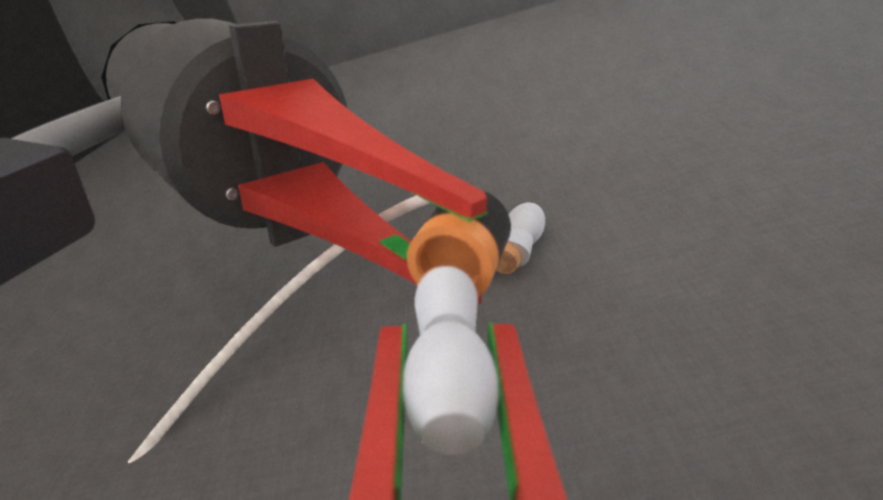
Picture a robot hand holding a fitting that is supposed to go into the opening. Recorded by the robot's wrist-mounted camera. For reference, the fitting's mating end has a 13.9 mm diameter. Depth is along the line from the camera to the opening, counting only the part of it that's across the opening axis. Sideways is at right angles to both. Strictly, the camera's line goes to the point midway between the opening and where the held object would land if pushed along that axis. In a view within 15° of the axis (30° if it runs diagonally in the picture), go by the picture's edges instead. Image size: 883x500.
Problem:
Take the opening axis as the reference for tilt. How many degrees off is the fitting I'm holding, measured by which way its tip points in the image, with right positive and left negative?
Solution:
-19°
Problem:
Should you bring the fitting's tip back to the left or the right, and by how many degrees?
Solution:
The right, 19°
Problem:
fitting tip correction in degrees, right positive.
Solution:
19
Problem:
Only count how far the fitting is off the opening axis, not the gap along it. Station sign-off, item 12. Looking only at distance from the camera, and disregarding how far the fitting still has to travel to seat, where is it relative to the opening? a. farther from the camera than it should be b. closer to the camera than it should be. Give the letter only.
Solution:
a
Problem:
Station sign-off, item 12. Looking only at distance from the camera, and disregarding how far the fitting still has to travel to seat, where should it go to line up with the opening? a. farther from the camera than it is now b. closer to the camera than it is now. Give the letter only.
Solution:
b
